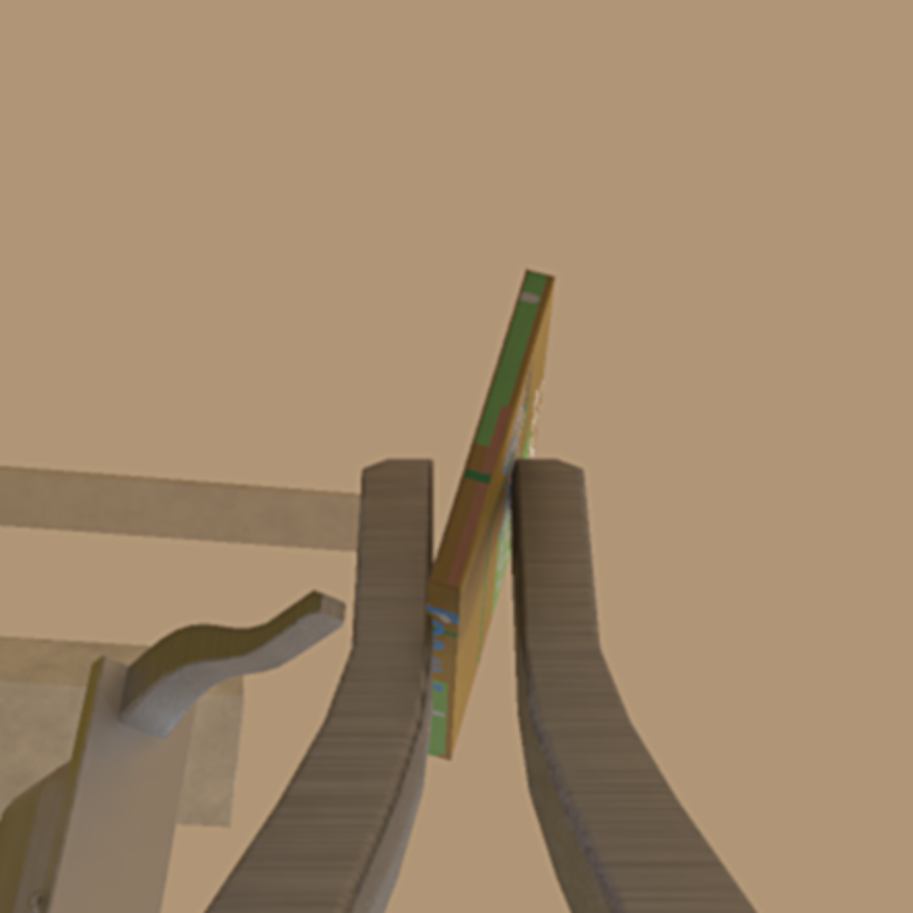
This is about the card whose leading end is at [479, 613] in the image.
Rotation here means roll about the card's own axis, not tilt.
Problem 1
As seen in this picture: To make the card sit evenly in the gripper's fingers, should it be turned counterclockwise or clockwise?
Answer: Counterclockwise
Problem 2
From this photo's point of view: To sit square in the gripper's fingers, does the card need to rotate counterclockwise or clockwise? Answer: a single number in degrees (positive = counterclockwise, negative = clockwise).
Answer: 16
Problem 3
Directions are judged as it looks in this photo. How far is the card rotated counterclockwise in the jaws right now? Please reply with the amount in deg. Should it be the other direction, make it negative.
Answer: -16
